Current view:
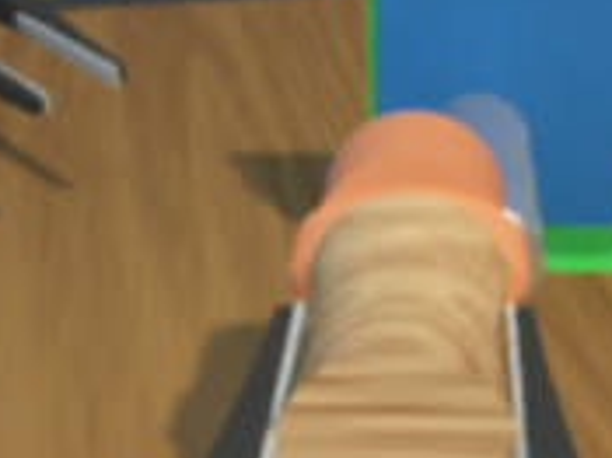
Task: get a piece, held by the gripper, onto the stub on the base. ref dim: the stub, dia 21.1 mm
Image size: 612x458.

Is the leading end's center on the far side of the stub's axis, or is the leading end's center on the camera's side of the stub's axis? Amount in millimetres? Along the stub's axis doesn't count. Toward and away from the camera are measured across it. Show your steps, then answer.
Leading end at (414, 192), stub at (482, 270)
Gap along the axis ≈ 0.7 mm
Pushed straight on, it lands at (414, 190)
Its miss has a component of 79.5 px towards the camera
Scale that way ≈ 5.45 px/mm
Offset = 79.5 / 5.45 = 14.6 mm
Answer: 14.6 mm to the camera's side
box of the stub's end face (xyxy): [432, 224, 533, 315]
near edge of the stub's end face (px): (483, 224)
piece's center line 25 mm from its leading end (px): (409, 265)
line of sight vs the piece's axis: 25°
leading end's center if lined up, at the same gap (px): (482, 272)
